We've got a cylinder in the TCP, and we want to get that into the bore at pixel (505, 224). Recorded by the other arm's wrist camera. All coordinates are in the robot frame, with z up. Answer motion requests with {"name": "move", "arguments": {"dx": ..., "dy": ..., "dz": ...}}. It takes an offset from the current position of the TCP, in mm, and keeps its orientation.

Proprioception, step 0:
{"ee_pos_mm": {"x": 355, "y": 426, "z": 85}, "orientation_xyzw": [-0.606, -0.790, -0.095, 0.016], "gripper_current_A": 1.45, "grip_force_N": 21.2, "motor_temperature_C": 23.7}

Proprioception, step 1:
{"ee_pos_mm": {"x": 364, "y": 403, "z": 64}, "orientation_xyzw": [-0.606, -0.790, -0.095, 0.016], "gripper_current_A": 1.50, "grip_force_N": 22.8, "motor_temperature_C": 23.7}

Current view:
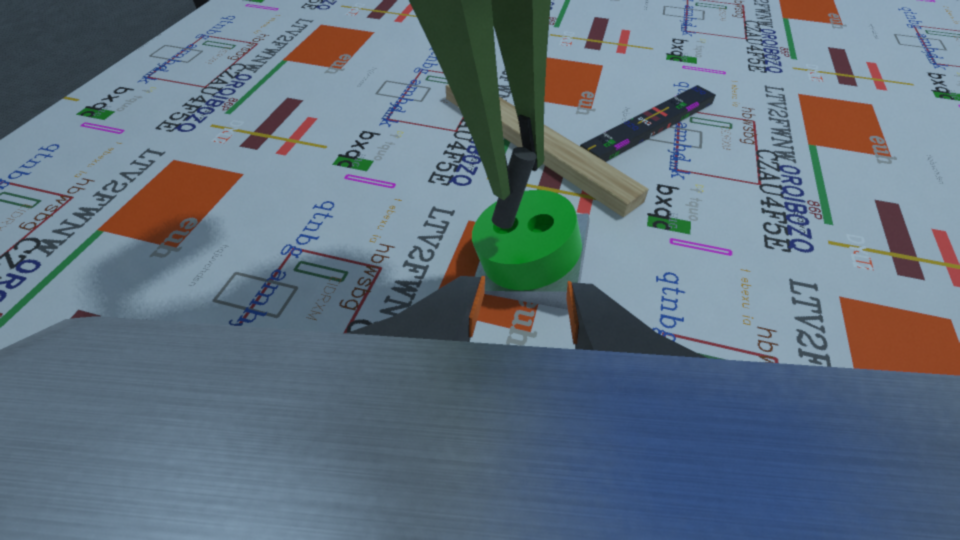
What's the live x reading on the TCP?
364 mm
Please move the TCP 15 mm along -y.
{"name": "move", "arguments": {"dx": 0, "dy": -15, "dz": 0}}
